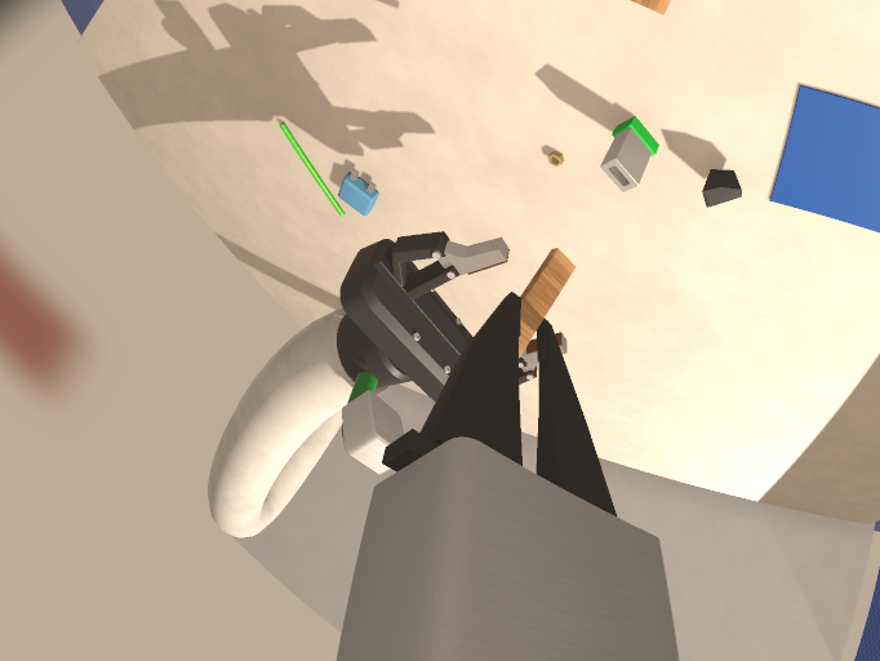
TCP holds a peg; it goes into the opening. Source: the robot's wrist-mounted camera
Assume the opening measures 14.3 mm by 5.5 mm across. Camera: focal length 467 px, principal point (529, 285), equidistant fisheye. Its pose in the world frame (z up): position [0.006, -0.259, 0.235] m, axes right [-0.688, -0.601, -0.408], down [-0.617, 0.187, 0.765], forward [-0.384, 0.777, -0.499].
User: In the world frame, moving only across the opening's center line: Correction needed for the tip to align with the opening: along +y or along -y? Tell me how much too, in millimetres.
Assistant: -y, 4.4 mm
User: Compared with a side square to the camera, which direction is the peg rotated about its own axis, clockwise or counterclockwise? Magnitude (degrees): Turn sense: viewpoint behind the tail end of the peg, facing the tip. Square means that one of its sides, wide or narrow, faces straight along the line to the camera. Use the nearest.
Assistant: Clockwise, 25.8°
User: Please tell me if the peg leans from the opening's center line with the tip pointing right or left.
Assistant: Right
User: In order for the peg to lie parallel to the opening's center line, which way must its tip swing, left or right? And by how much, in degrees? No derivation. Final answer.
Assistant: Left, 5.6°
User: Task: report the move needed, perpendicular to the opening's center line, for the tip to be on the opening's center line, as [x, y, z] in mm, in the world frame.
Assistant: [-5.9, -4.4, 0.0]
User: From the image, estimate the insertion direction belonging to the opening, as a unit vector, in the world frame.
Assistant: [0.00, 0.00, -1.00]
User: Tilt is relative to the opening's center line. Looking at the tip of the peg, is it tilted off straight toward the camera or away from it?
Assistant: Toward
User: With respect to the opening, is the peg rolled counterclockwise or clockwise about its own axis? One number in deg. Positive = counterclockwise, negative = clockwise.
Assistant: 0.0
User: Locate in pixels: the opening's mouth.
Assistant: (619, 176)
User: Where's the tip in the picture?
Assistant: (563, 258)
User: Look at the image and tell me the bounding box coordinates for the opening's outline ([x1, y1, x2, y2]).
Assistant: [607, 165, 630, 186]
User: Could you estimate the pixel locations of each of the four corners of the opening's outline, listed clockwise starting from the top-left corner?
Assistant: (607, 168), (614, 165), (630, 183), (623, 186)
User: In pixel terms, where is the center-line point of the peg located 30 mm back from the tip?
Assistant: (531, 308)
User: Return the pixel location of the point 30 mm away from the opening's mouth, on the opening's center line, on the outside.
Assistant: (602, 211)
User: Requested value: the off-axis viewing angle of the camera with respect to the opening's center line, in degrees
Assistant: 43.1°
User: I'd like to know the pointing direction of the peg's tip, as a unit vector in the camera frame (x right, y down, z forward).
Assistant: [0.51, -0.77, 0.39]
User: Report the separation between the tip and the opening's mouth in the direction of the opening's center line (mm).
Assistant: 66.6 mm
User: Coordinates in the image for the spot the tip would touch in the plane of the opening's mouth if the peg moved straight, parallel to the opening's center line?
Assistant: (607, 171)
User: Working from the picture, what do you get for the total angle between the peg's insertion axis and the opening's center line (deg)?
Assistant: 8.7°
